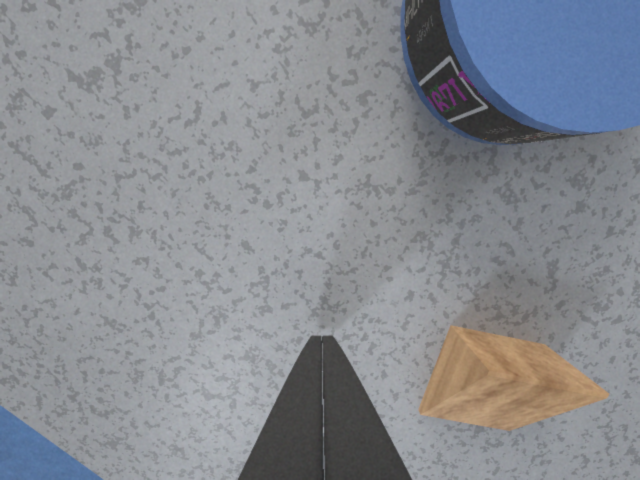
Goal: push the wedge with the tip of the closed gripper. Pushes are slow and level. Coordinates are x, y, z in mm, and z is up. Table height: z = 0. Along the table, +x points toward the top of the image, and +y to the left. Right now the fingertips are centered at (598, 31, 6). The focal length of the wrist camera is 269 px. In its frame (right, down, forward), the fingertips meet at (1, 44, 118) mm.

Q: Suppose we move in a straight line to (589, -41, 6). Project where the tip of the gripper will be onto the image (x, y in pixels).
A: (482, 359)

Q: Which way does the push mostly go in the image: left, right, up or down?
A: right

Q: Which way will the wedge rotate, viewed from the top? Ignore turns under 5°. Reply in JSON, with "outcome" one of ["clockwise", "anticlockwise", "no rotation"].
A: {"outcome": "clockwise"}

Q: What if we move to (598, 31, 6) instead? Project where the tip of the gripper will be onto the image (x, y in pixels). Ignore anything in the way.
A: (321, 342)
